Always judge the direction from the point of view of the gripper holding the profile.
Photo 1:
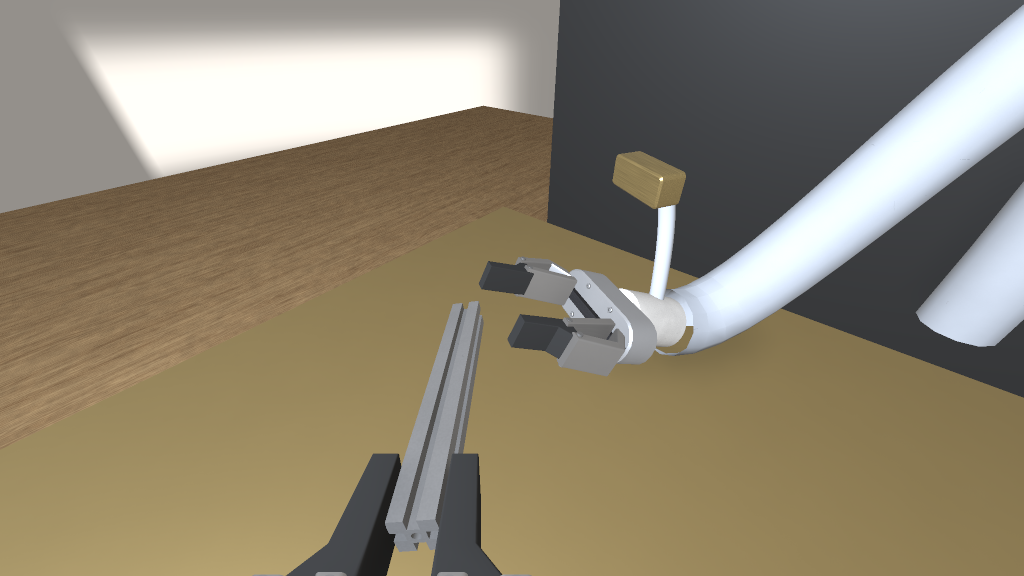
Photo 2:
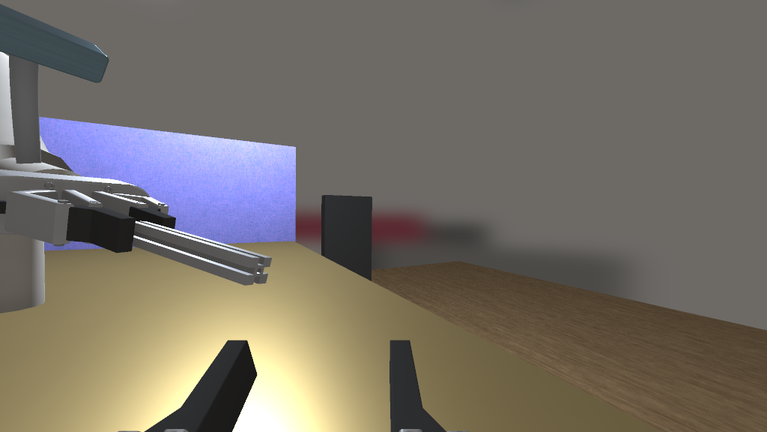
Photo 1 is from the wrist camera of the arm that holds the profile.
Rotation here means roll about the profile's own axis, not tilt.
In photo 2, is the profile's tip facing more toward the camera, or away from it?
toward
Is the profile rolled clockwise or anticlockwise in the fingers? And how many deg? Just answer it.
anticlockwise, 9°
